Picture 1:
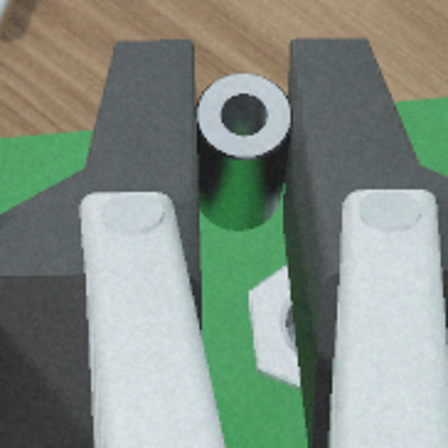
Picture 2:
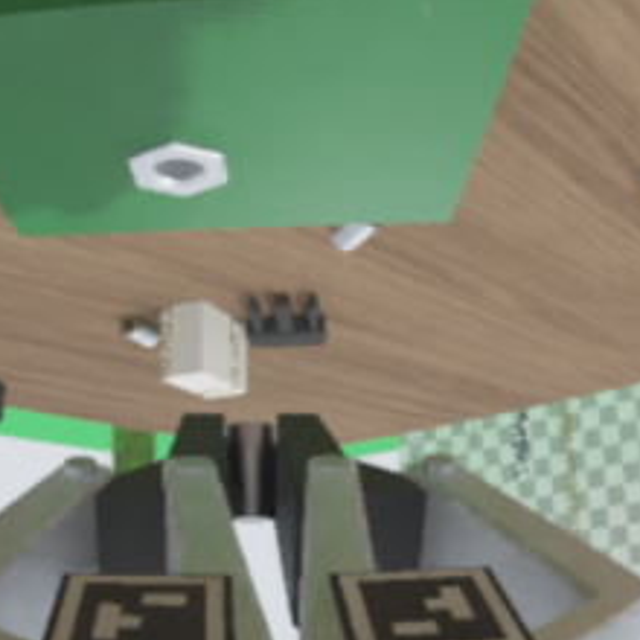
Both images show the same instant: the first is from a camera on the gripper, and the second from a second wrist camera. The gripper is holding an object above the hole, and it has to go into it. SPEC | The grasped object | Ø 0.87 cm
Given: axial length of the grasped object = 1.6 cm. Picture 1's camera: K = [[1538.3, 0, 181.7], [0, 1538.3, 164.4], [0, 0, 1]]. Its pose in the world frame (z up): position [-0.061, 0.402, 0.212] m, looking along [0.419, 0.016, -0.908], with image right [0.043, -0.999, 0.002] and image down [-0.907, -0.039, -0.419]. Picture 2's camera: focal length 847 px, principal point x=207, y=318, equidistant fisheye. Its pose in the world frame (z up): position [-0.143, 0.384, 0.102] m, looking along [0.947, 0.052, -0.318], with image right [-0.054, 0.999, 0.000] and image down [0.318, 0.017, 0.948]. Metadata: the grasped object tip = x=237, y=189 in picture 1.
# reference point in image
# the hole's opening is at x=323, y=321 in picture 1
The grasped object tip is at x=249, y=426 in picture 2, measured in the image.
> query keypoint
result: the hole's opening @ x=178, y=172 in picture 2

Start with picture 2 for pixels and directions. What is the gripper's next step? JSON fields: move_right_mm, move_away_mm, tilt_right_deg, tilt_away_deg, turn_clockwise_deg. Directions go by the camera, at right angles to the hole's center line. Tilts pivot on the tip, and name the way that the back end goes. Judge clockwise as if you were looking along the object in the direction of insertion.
{"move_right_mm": -13.0, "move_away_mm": 3.8, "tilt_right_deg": 0, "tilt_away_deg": 0, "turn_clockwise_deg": 0}
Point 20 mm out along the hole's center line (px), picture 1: x=338, y=265
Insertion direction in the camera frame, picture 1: [0.00, 0.42, 0.91]
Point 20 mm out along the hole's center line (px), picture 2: x=177, y=266
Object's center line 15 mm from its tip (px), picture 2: x=250, y=513
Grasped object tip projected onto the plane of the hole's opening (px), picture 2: x=245, y=163
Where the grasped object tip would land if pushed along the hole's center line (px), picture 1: x=224, y=351
